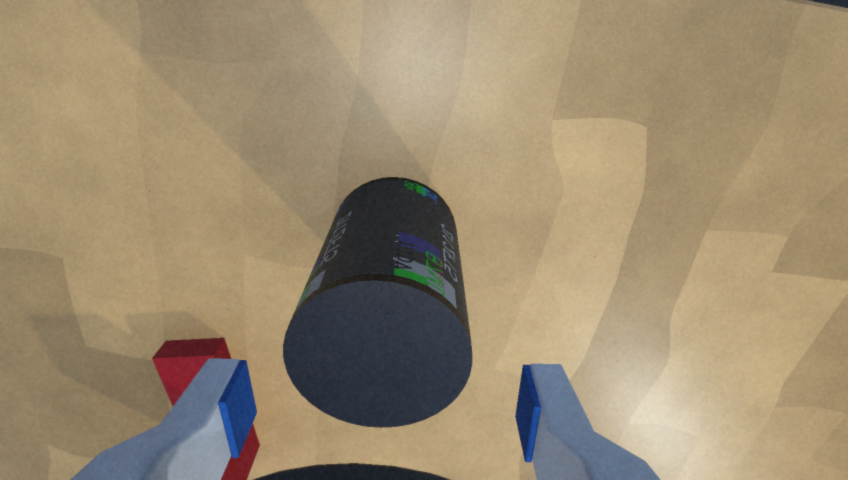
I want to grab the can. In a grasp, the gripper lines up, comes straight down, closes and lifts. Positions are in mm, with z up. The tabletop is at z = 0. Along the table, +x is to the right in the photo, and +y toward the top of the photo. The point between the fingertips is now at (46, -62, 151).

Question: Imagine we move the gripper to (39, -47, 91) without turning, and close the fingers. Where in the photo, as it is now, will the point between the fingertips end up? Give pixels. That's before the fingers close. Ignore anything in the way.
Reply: (378, 244)

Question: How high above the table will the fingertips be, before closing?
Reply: 91 mm

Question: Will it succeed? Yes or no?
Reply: No

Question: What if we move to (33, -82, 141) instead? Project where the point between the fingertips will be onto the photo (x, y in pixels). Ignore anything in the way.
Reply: (350, 411)

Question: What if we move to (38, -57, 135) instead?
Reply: (361, 337)
